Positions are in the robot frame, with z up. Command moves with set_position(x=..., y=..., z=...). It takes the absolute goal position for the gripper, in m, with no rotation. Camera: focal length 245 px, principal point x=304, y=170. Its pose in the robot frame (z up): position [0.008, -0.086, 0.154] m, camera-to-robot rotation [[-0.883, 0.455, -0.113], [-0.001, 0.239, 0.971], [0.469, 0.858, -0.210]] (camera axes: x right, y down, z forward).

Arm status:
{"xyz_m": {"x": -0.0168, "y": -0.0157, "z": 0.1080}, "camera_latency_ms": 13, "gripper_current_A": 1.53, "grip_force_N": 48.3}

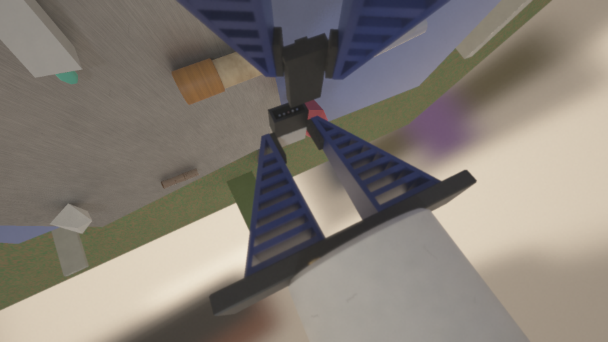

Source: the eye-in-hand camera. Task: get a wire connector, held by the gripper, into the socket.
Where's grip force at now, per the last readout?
48.3 N
